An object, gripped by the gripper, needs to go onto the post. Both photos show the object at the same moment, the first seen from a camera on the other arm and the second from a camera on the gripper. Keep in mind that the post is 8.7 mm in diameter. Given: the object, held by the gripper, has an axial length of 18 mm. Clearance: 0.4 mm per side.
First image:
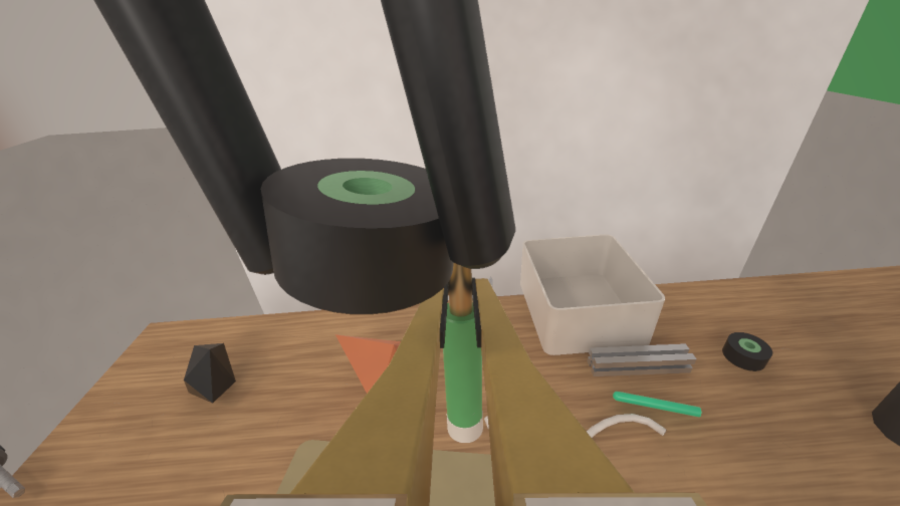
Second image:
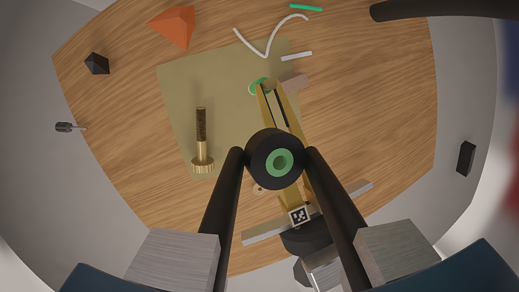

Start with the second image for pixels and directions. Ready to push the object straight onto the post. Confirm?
Not yet. Swing the object's back end 10 degrees to the left, pivoting on its leading end. Move the object 0.4 cm to the right and 4.8 cm toward the top of the picture. Then slide it straight on.
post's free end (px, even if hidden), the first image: [458, 240]
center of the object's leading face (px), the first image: [367, 262]
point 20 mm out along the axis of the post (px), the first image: [456, 182]
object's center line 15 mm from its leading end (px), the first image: [367, 198]
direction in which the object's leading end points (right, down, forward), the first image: [-0.11, 0.86, 0.49]
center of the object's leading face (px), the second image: [269, 154]
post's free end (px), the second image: [271, 83]
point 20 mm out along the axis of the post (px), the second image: [278, 81]
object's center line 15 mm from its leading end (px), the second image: [278, 161]
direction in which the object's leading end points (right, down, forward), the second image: [-0.33, -0.23, 0.92]
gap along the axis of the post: 1.4 cm
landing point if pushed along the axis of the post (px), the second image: [265, 148]
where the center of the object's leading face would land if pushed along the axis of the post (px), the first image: [376, 316]
